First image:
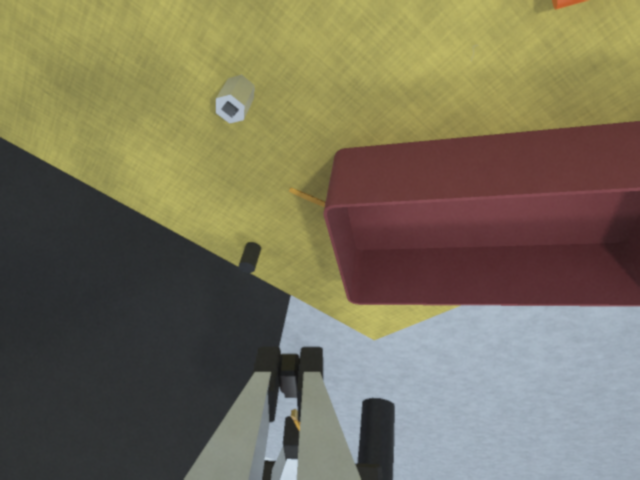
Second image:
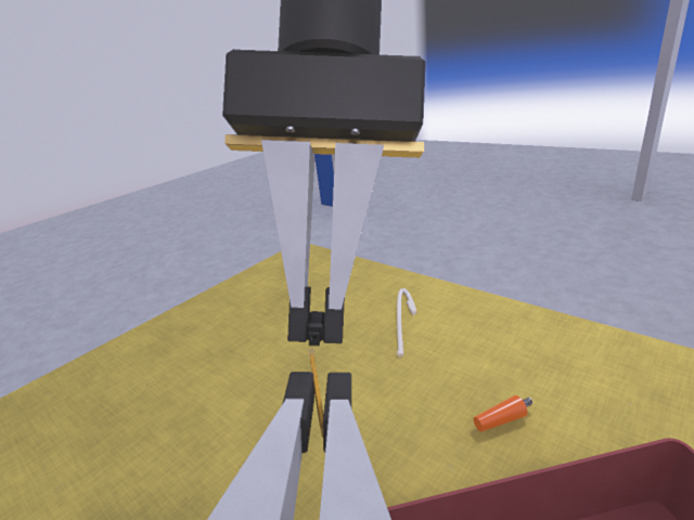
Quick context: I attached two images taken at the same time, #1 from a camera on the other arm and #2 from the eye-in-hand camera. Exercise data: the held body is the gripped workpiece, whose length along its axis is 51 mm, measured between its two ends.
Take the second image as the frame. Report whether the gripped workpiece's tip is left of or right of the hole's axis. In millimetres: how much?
0 mm
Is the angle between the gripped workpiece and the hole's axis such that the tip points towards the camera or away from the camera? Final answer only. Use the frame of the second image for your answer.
Towards
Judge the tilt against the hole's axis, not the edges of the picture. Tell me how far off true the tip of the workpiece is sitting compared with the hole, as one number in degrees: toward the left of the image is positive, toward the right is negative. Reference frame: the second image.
11°
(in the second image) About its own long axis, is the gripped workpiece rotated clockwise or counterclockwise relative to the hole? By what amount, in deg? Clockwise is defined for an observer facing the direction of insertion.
1° counterclockwise
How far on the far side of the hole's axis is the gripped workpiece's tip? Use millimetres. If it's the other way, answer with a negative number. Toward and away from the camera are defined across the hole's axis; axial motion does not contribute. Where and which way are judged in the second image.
-3
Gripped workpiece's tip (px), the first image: (293, 412)
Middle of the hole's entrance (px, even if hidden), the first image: (291, 390)
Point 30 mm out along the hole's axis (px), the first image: (294, 419)
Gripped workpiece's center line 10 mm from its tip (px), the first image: (297, 420)
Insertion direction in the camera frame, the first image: [-0.01, -0.75, -0.66]
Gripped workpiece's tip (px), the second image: (310, 351)
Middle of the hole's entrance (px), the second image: (313, 339)
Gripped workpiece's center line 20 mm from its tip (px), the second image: (315, 378)
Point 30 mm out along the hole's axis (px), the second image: (308, 372)
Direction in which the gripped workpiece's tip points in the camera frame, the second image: [-0.17, -0.41, 0.90]
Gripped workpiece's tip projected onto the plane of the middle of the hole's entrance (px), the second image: (313, 334)
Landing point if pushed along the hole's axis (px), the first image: (291, 396)
